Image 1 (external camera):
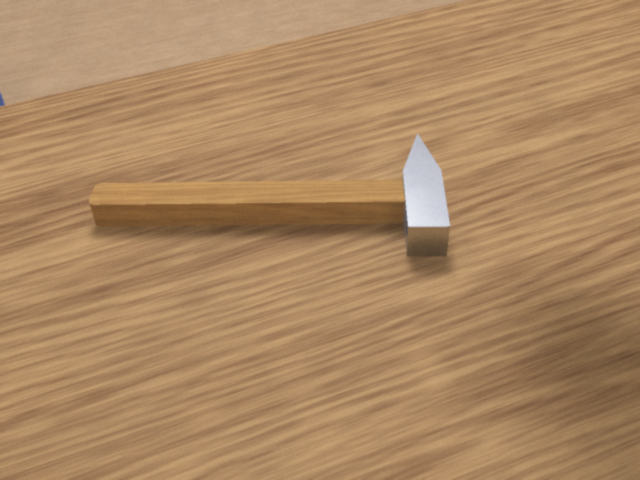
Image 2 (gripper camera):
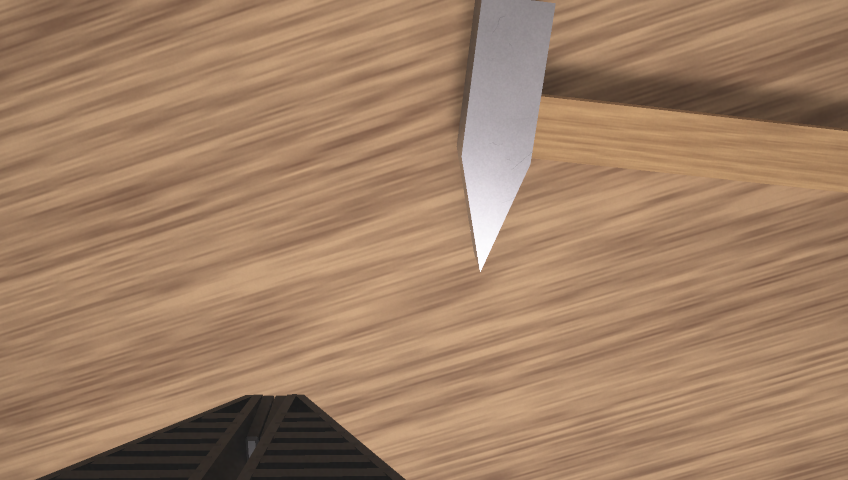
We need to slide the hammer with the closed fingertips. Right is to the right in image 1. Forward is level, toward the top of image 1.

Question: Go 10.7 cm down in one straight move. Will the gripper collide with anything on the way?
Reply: No.
